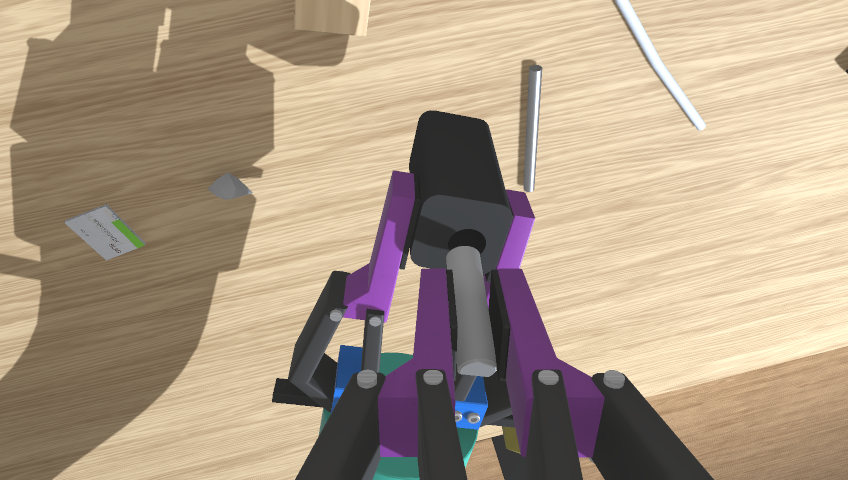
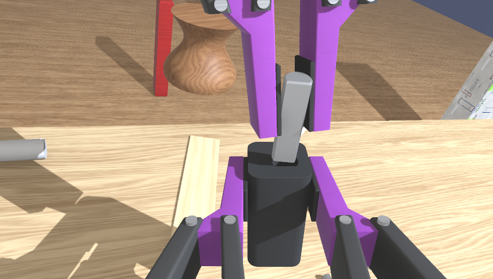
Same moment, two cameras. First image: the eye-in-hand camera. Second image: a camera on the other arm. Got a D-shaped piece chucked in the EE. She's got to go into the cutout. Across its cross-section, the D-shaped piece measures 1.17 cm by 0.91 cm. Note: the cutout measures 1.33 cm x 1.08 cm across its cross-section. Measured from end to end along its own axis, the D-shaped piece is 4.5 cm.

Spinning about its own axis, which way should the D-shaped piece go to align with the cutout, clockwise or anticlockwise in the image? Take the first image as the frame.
It should go anticlockwise.
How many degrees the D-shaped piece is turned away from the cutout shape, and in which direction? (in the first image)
4° clockwise
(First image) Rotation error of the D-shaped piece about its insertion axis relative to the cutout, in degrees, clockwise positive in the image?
+4
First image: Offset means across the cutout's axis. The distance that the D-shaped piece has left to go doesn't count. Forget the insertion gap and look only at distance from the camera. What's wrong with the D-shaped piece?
Too far from the camera.
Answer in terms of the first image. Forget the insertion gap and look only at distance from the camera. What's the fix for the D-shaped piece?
Move it toward the camera.
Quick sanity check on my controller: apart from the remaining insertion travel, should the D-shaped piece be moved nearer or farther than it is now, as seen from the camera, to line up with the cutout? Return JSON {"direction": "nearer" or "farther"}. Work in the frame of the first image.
{"direction": "nearer"}
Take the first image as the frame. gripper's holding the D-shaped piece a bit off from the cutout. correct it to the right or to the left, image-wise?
to the right
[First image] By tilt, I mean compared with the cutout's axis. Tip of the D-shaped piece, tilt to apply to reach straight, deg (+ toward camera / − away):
-10°
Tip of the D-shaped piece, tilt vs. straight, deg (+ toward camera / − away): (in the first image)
10°
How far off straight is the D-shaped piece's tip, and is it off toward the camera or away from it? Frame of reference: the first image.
10°, toward the camera
